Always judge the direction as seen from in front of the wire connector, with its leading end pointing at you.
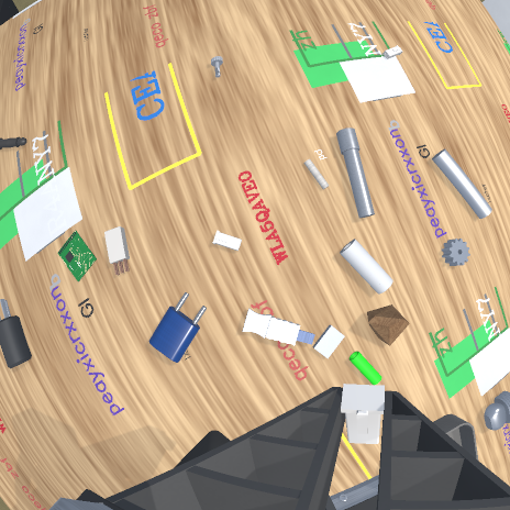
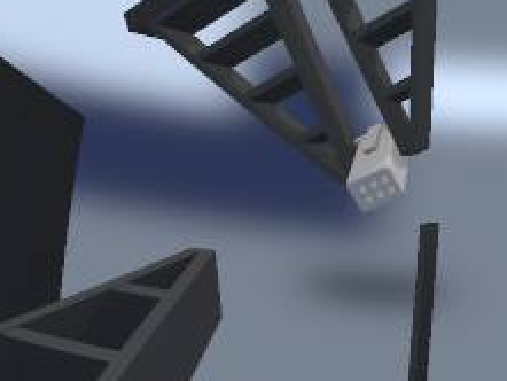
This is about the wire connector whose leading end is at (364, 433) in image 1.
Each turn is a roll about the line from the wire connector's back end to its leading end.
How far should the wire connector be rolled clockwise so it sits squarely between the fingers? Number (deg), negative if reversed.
-2
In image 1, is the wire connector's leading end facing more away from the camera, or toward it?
away
